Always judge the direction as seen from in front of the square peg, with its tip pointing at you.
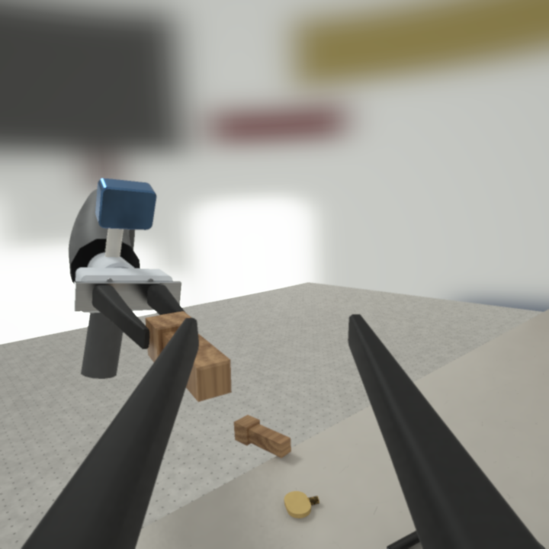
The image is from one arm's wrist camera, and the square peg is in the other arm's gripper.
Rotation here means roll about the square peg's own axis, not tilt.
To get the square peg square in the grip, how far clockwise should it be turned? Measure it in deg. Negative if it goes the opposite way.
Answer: 7.2
